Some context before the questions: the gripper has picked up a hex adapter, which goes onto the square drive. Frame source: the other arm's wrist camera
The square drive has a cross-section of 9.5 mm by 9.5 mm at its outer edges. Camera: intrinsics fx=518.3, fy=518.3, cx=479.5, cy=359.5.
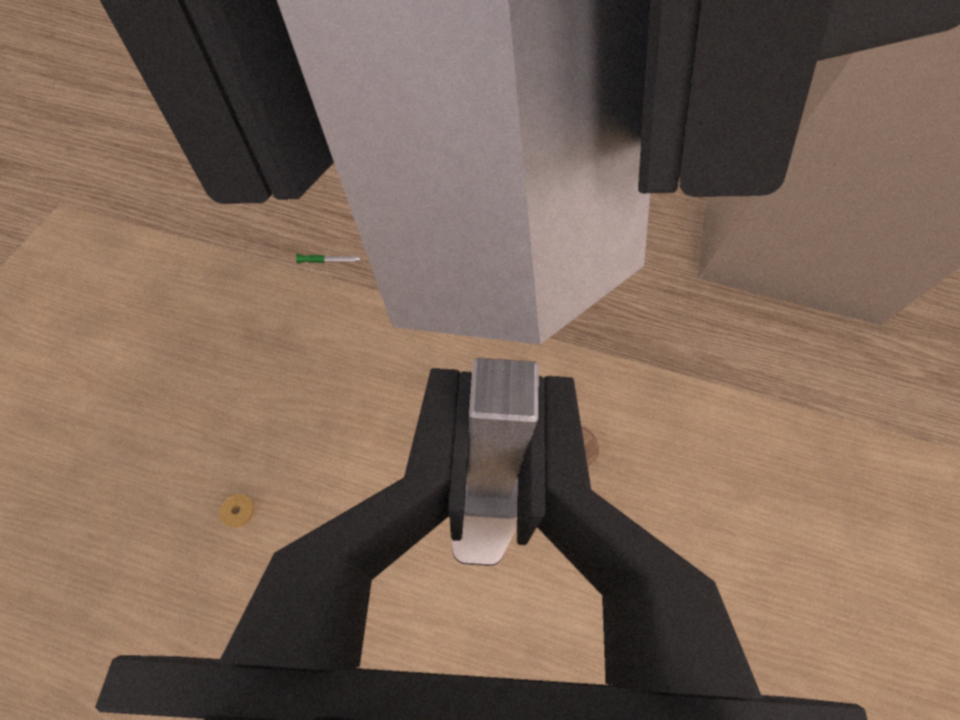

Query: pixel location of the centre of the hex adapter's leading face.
[502, 259]
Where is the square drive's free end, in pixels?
[505, 386]
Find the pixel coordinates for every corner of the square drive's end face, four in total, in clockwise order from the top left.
[477, 358], [534, 362], [534, 416], [473, 412]
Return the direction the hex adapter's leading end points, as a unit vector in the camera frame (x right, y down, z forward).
[0.15, 0.71, 0.69]
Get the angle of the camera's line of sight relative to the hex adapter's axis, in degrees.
57 degrees
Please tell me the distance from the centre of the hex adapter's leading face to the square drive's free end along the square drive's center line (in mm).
30.8 mm
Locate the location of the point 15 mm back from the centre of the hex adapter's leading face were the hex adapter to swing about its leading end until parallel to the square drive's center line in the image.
[520, 100]
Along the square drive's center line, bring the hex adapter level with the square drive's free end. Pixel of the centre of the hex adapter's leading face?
[487, 403]
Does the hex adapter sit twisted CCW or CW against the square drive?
It sits twisted 16° CCW.
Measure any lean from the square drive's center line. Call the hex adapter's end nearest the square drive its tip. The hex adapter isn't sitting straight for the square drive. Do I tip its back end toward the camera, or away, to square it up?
Toward
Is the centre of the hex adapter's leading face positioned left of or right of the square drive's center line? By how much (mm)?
Left, 2.2 mm
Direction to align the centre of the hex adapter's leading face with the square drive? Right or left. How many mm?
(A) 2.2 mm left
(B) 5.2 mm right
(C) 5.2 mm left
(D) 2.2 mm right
D
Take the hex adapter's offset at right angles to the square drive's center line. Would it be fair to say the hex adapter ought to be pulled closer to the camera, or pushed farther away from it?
pushed
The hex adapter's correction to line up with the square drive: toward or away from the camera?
Away
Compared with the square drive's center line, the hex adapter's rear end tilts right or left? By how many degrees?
Left, 13 degrees
